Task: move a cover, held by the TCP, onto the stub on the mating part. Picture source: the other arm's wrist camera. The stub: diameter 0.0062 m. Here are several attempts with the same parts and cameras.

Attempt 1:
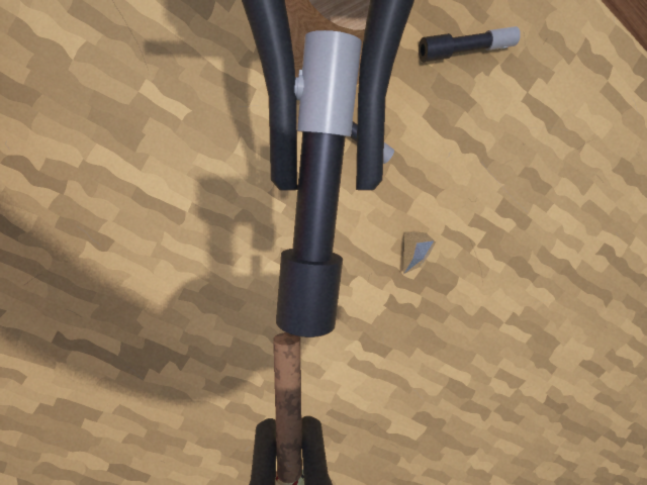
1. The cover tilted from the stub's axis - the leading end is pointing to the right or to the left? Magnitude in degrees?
6° left
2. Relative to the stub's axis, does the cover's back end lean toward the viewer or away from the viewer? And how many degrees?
0°
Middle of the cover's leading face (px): (305, 323)

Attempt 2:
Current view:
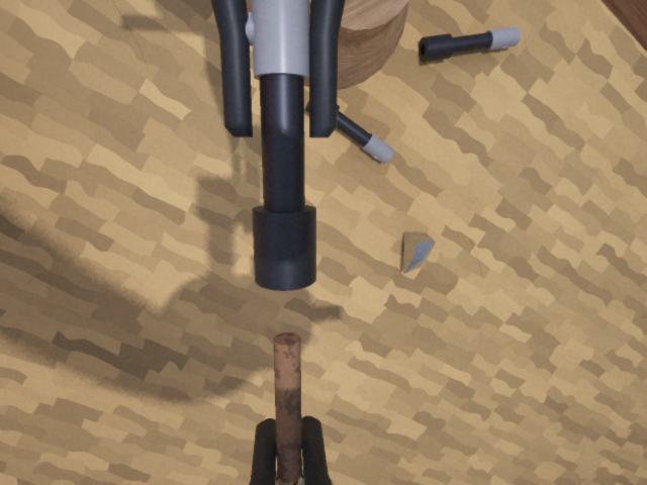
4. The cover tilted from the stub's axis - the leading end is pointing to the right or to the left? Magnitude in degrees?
0°
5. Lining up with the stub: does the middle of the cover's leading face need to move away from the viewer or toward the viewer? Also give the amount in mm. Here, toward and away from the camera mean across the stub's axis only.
0.0 mm
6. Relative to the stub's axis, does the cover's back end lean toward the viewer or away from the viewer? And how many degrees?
0°
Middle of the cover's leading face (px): (285, 280)

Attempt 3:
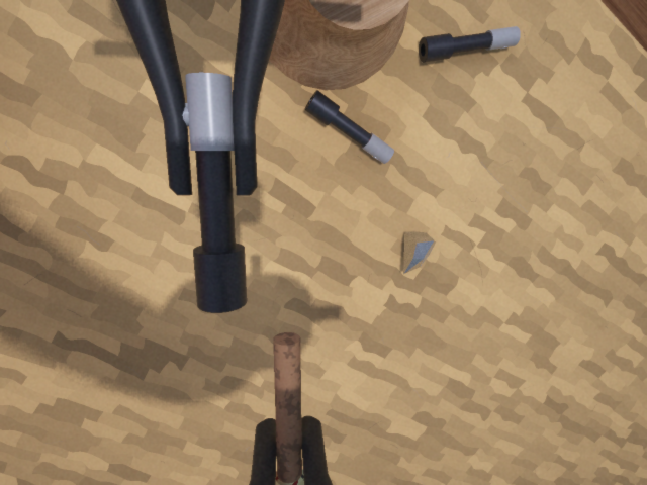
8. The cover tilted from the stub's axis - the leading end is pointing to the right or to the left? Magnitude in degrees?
0°
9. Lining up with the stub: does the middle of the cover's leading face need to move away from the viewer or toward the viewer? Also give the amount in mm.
23.4 mm toward
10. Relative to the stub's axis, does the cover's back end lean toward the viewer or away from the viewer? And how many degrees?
0°
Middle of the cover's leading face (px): (222, 303)

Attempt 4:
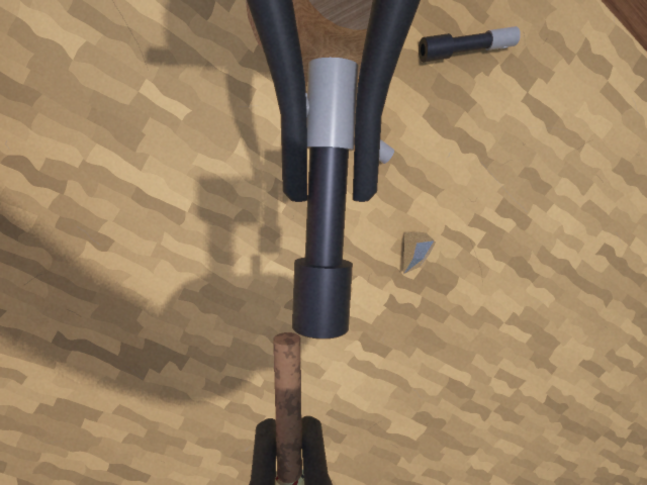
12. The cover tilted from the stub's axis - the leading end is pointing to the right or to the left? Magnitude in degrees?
3° left
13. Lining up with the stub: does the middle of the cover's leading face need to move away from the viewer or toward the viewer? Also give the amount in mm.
3.3 mm toward
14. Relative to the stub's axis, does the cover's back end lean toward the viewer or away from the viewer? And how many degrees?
5° away
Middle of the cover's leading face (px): (320, 328)

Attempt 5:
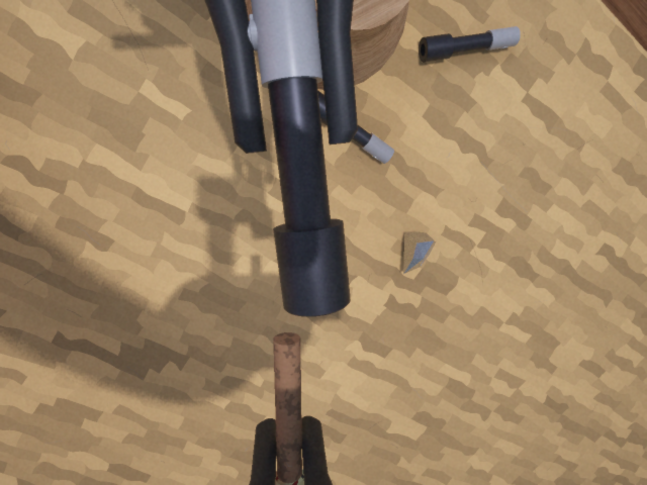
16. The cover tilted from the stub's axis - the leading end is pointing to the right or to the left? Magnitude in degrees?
6° right
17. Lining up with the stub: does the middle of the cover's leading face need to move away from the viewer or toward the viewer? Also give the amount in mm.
8.8 mm away
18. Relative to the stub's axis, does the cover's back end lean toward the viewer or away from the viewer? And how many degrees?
1° away
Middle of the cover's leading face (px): (317, 303)

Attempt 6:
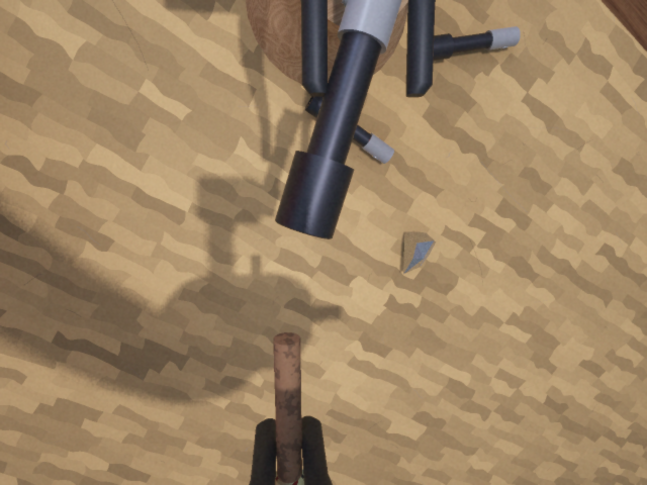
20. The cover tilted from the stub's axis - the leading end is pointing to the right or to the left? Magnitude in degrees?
18° left
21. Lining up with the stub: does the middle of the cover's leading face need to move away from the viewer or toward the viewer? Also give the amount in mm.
3.6 mm toward
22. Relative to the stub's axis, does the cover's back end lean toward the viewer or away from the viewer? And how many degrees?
5° away
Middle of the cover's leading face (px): (303, 230)

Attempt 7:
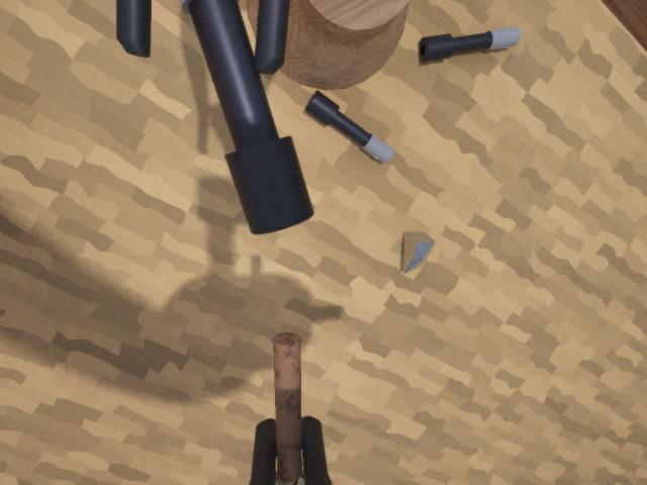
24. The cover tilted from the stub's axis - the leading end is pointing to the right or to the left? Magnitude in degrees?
16° right
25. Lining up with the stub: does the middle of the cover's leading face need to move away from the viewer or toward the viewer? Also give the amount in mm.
3.5 mm away
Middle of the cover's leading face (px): (283, 223)

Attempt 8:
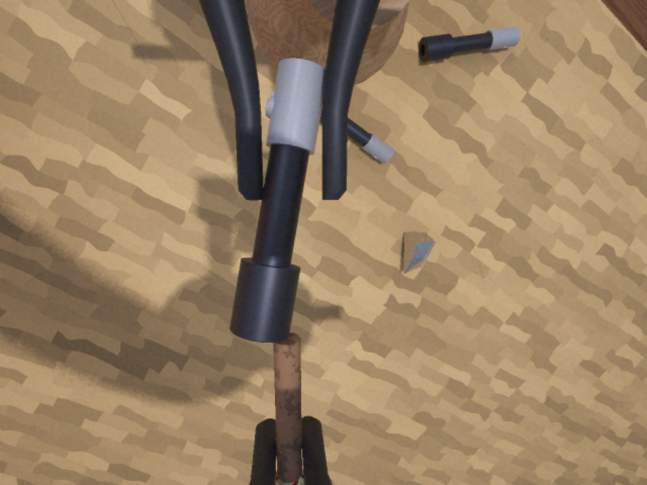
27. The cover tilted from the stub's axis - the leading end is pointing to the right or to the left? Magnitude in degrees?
11° left
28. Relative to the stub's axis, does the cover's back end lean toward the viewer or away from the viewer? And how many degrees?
9° away
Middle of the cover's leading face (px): (259, 332)
